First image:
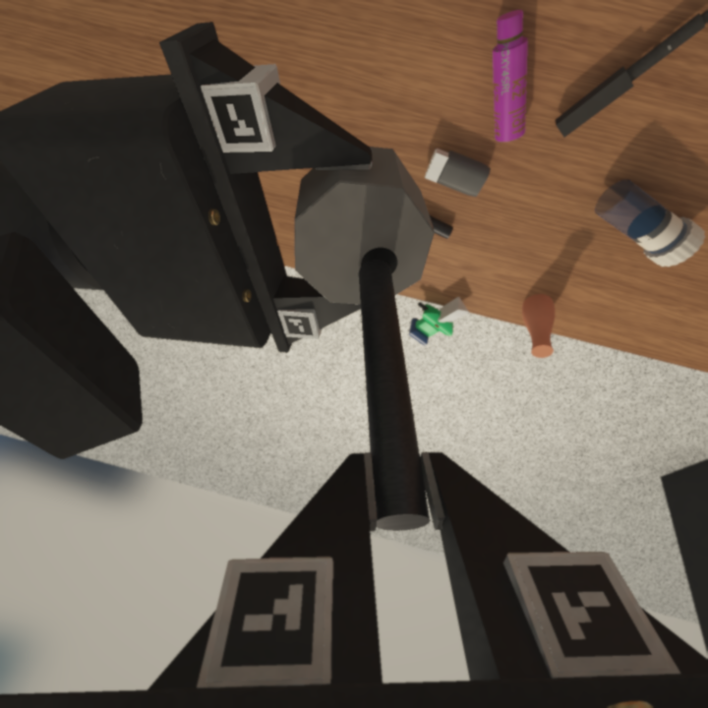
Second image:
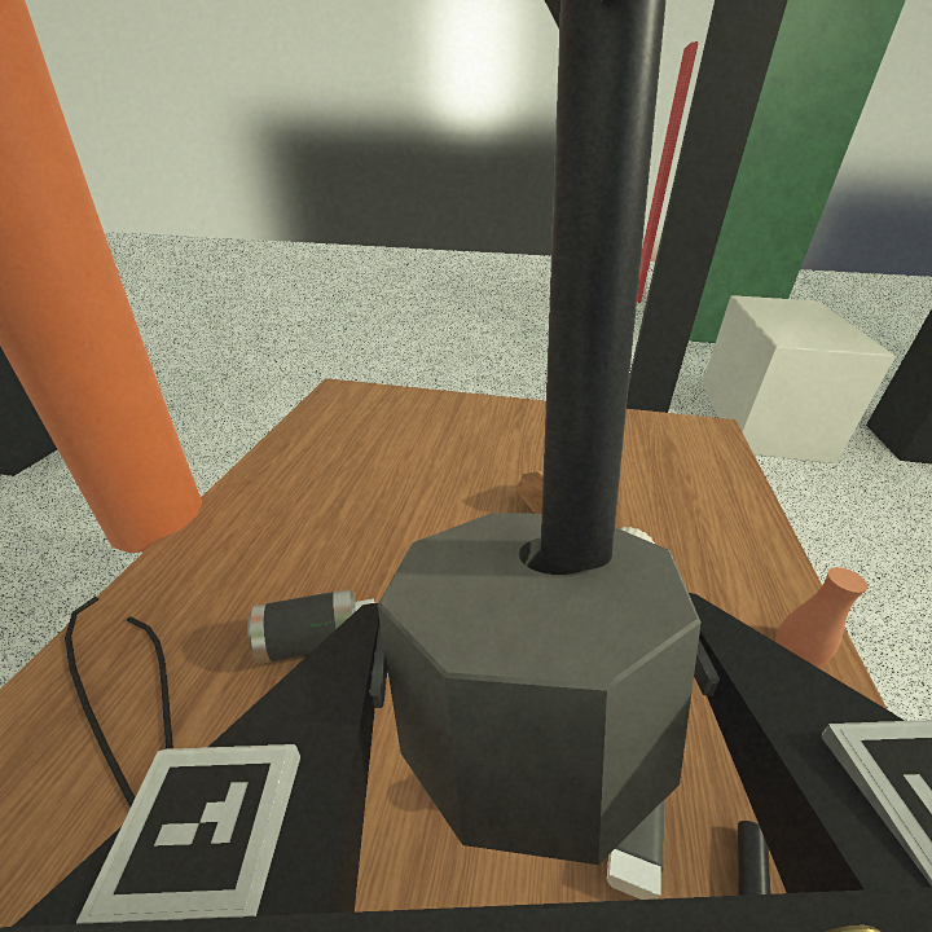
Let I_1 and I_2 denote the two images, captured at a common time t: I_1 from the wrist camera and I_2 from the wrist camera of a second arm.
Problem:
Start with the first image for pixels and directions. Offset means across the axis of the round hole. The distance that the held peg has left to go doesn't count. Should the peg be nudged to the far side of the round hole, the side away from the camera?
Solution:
No
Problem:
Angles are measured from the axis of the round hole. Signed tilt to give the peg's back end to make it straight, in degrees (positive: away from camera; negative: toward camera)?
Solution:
-2°
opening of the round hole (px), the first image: (379, 263)
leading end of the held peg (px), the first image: (374, 273)
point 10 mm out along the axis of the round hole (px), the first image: (381, 280)
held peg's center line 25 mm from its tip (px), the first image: (380, 321)
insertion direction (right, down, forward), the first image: [-0.02, -0.75, 0.66]
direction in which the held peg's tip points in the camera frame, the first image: [-0.03, -0.78, 0.63]
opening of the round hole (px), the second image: (556, 554)
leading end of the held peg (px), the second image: (575, 551)
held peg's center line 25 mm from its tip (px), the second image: (585, 408)
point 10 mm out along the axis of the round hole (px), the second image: (556, 502)
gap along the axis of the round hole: 1.4 mm
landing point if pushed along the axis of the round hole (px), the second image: (575, 558)
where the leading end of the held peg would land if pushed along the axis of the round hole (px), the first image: (374, 271)
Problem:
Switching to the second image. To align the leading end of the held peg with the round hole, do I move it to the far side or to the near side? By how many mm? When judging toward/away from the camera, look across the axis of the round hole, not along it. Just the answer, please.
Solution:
1.1 mm to the far side
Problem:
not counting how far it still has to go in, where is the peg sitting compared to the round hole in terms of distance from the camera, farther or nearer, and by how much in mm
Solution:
nearer, 1.1 mm
